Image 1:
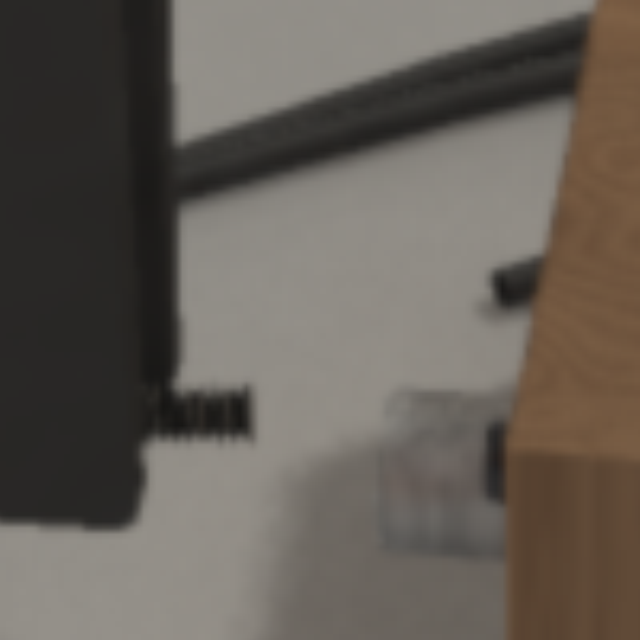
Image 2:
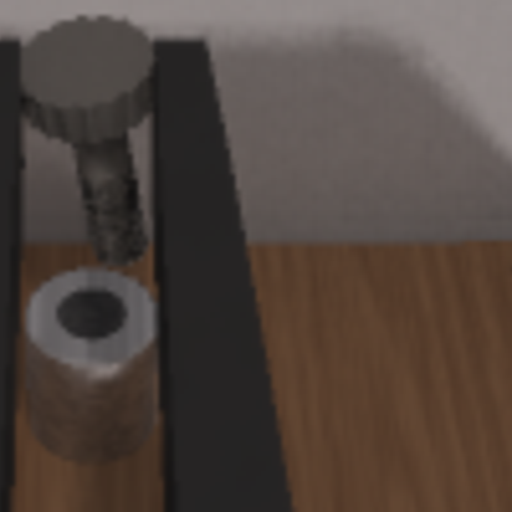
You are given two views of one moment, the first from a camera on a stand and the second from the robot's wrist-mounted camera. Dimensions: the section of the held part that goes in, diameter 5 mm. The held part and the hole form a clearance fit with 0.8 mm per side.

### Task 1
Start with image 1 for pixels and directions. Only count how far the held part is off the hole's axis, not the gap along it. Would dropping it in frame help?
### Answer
Yes

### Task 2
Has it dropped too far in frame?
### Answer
No

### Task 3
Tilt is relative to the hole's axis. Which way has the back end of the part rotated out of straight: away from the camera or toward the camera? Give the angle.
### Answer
Toward the camera, 7°
